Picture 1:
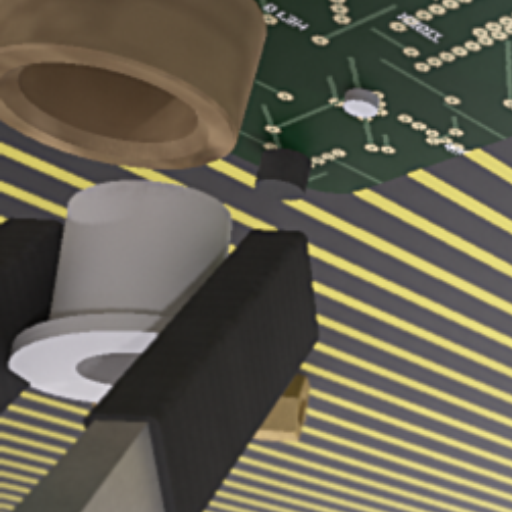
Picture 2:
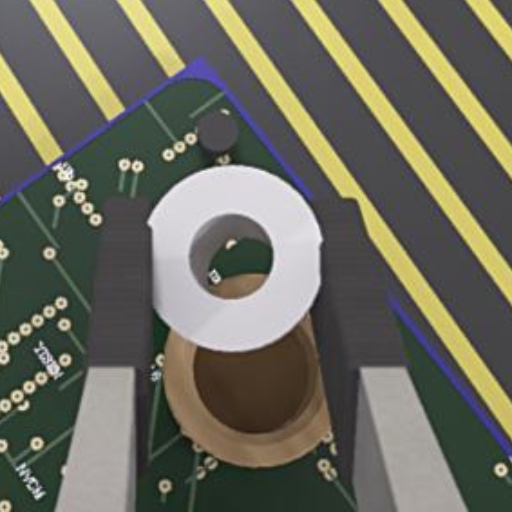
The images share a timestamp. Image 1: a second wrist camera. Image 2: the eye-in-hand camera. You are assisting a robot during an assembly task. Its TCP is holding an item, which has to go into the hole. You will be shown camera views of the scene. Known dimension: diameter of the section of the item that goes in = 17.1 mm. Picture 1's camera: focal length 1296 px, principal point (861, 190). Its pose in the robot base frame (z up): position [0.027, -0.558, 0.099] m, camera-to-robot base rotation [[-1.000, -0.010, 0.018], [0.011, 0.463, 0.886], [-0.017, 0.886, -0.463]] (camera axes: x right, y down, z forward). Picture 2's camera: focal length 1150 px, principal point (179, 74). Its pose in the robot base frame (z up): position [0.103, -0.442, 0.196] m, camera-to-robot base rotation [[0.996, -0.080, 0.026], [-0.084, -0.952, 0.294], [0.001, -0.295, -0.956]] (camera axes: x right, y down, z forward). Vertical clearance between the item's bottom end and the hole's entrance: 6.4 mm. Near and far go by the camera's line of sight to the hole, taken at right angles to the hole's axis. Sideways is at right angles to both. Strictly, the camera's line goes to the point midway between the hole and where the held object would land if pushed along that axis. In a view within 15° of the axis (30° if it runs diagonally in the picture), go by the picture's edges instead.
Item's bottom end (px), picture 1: (151, 214)
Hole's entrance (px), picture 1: (106, 114)
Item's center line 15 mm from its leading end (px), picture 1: (136, 332)
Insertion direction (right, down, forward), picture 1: [0.02, -0.89, 0.46]
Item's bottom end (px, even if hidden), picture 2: (245, 275)
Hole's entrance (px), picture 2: (256, 368)
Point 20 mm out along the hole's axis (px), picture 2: (266, 360)
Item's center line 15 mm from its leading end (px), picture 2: (234, 260)
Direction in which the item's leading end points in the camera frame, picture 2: [0.15, 0.29, 0.95]
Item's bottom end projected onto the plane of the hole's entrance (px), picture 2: (243, 281)
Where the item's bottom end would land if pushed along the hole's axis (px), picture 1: (166, 167)
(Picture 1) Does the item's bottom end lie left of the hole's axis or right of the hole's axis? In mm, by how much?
Right, 7 mm
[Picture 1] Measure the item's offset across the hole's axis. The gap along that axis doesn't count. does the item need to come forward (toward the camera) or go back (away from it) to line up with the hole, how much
forward, 10 mm
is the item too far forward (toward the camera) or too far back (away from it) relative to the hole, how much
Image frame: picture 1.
too far back, 10 mm
